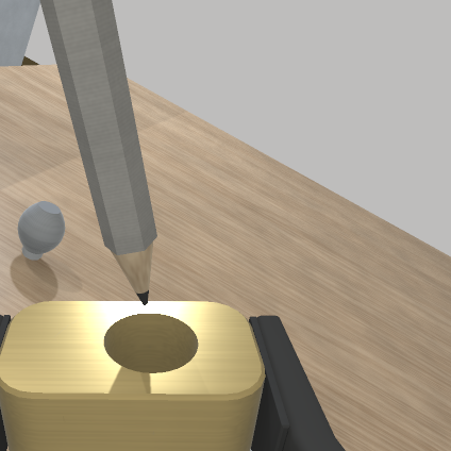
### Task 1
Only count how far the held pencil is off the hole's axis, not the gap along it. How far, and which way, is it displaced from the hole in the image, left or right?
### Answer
1 mm left

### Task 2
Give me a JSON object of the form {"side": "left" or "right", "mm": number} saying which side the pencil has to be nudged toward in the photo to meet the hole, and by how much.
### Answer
{"side": "right", "mm": 1}

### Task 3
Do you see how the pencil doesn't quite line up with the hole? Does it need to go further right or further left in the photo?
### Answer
It needs to go further right.

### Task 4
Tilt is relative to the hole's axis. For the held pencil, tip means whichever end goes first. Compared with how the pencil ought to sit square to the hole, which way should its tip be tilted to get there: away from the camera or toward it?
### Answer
Toward it

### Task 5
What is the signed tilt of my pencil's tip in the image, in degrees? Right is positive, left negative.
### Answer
11°

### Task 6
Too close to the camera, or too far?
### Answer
Too far.

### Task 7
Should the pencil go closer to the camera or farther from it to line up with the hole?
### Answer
Closer

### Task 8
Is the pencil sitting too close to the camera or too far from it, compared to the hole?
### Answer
Too far
